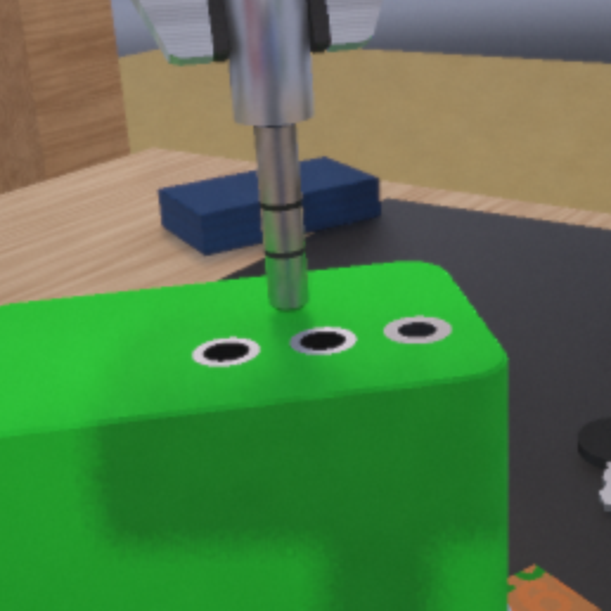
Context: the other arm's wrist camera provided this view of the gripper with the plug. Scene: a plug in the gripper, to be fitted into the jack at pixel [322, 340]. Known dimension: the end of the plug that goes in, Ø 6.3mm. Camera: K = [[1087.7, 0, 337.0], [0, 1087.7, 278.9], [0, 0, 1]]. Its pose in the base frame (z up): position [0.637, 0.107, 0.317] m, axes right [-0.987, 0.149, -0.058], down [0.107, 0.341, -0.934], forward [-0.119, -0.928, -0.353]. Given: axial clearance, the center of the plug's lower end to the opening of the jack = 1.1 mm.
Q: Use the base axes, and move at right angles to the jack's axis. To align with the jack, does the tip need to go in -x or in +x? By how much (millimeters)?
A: -x, 3.6 mm
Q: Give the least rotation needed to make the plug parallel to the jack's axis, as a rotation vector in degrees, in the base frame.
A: [0, 0, 0]
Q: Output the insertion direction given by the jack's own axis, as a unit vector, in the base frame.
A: [0.00, 0.00, -1.00]
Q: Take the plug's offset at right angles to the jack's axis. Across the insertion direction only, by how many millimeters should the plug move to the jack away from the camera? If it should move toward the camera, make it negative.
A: -11.8 mm
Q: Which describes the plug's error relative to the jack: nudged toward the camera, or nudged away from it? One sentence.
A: It's nudged away from the camera.
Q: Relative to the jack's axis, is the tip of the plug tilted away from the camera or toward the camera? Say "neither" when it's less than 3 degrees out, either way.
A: neither
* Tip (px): (289, 306)
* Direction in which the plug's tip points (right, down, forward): [0.06, 0.93, 0.35]
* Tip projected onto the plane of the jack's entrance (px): (289, 312)
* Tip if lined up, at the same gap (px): (322, 334)
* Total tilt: 0 degrees
